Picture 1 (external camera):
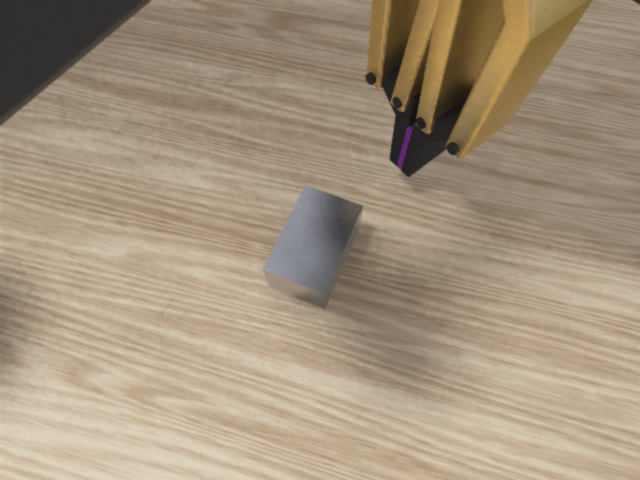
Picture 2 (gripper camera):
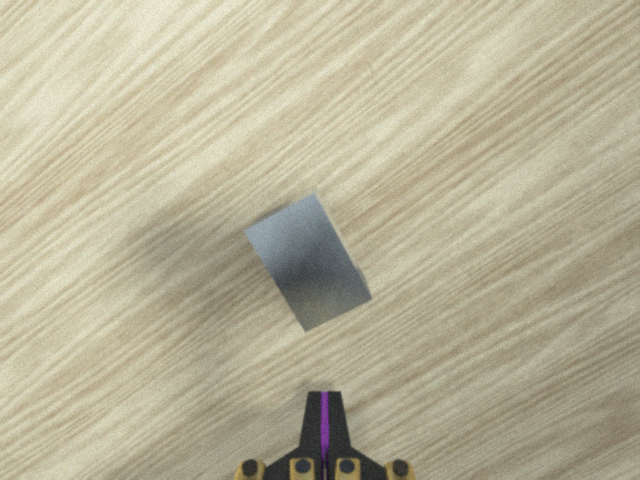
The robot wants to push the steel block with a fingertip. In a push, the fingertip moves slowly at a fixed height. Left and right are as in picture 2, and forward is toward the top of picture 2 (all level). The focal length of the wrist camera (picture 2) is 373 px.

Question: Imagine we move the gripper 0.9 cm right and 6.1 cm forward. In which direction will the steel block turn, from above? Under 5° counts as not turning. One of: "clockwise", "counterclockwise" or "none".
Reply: counterclockwise

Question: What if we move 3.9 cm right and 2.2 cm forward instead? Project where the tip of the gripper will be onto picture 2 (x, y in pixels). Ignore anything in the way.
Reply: [427, 367]

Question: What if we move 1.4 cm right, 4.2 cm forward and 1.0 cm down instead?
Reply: [360, 308]
